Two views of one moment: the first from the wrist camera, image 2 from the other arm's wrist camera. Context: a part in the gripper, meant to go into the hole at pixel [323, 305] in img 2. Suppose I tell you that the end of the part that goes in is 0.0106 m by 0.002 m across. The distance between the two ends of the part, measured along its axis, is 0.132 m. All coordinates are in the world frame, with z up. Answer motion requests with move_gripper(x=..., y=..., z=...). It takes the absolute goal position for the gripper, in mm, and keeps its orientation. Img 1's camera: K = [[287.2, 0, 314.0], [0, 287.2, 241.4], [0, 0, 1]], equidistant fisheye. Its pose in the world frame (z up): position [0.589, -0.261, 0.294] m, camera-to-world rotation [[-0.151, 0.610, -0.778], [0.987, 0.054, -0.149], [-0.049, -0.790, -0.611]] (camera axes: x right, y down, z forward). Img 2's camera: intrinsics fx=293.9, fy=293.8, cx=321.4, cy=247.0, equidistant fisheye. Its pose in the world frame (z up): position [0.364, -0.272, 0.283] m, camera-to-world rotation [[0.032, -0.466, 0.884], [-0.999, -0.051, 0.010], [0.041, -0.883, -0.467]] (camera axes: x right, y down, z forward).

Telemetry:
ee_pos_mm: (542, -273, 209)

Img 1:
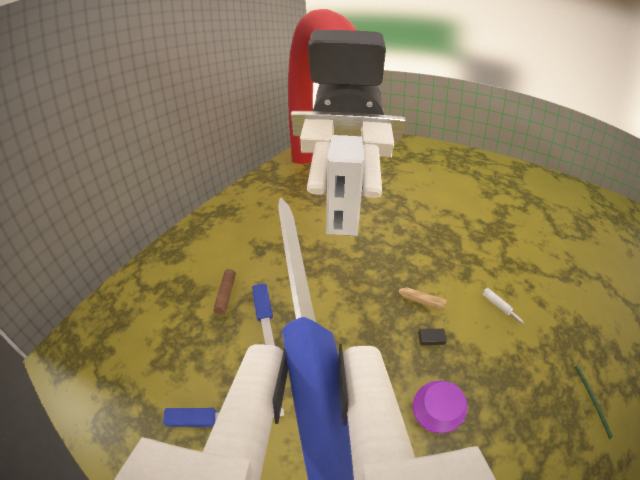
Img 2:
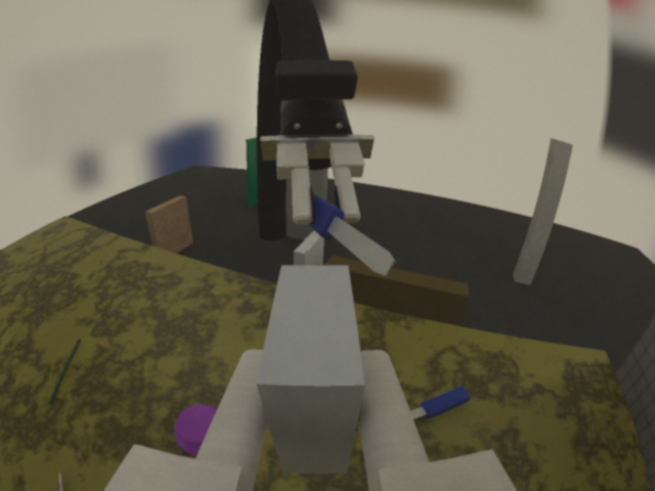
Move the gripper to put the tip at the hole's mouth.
move_gripper(x=519, y=-246, z=207)
